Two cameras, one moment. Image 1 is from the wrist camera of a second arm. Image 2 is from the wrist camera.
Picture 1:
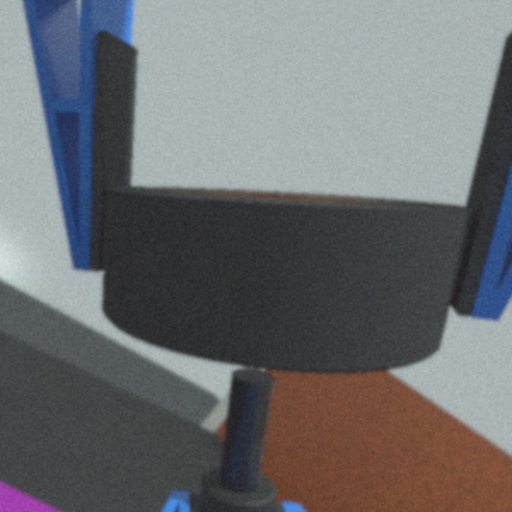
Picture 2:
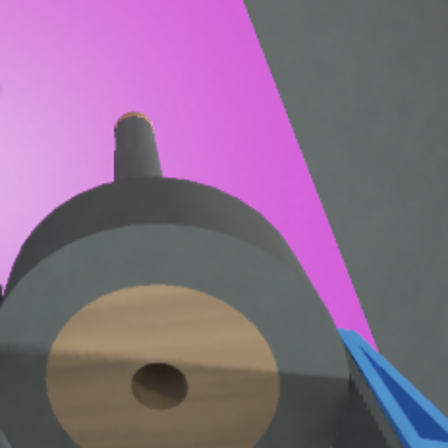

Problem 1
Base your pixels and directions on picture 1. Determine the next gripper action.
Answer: It's lined up and straight, so push it straight on.
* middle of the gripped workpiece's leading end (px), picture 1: [260, 319]
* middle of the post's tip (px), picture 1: [252, 375]
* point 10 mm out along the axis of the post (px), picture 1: [259, 325]
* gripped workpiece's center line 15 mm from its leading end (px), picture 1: [271, 236]
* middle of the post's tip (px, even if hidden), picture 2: [149, 285]
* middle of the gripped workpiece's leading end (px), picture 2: [152, 313]
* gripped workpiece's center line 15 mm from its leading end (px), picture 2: [156, 360]
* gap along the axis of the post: 11.2 mm
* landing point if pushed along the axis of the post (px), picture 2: [149, 285]
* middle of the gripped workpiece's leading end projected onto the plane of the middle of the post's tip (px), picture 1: [252, 375]
